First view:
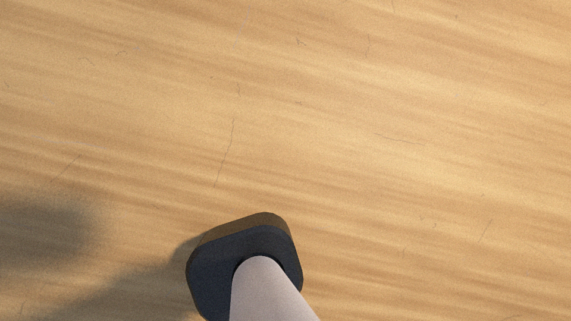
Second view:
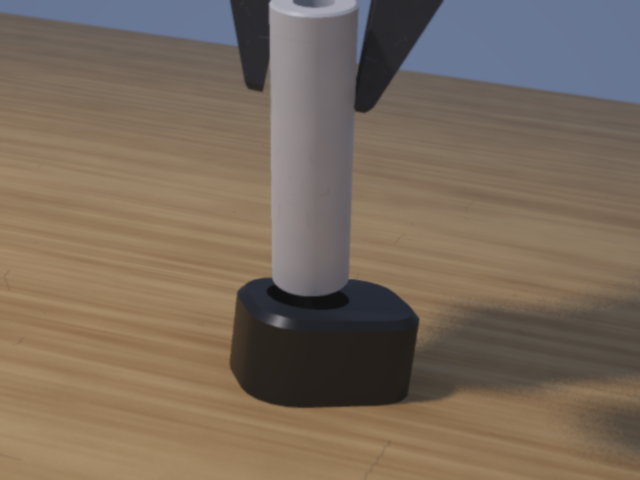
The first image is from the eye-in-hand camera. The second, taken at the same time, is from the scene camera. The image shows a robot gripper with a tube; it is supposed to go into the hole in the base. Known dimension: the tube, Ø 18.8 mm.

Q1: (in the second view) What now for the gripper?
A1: Swing the tube's back end 6° right and 15° away from the camera, pivoting on its tip. Move the tube 1.3 mm away from the camera. Then slide it straight in.
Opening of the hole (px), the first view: x=258, y=278
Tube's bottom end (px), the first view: x=258, y=283
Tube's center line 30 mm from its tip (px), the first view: x=268, y=318
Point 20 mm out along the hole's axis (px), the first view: x=257, y=313
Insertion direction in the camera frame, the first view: [-0.08, -0.05, 1.00]
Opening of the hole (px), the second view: x=308, y=295
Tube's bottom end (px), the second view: x=310, y=275
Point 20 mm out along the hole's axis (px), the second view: x=317, y=217
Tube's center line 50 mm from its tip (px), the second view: x=313, y=80
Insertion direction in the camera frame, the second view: [-0.12, 0.96, 0.26]
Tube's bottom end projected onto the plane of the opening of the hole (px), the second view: x=307, y=297
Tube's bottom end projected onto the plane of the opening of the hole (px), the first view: x=258, y=275

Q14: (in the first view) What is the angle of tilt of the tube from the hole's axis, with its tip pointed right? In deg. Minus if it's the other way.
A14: -5

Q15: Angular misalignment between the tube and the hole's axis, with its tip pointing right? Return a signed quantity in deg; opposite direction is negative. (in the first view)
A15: -5

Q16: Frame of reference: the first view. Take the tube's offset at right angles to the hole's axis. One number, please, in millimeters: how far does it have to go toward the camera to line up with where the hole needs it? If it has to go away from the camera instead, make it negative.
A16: -1.3 mm

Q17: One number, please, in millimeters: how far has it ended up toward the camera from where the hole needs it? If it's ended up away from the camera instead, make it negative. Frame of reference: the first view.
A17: +1.3 mm

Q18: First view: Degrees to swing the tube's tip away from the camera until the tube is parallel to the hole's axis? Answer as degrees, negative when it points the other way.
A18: -15

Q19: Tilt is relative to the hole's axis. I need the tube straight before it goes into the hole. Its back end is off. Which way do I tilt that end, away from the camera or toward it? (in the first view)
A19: Away from the camera.
